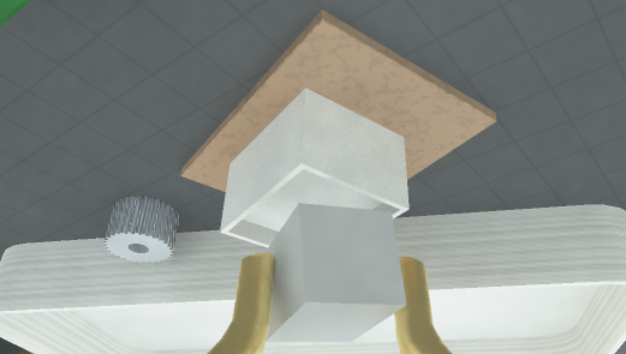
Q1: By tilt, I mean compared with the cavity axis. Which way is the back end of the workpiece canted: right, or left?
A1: It's canted right.

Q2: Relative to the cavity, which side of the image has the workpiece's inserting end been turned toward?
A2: Left

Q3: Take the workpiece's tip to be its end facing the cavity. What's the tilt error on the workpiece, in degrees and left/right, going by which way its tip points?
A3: 6° left

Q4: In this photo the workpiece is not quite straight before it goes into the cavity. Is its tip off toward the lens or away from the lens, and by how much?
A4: Toward the lens, 4°

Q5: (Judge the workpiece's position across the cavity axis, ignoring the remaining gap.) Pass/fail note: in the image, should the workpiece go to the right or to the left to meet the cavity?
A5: To the left

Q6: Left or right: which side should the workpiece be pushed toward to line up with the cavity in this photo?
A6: left

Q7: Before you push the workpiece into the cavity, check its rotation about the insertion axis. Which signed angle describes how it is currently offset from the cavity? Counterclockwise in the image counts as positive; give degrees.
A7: +15°

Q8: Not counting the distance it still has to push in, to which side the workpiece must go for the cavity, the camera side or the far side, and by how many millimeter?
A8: To the far side, 5.5 mm.

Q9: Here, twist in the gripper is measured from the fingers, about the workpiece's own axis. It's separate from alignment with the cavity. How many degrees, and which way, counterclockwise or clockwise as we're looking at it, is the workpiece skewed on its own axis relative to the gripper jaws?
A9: 19 degrees clockwise

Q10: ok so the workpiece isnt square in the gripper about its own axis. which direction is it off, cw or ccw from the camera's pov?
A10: cw

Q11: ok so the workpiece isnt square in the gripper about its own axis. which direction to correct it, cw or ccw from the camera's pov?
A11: ccw
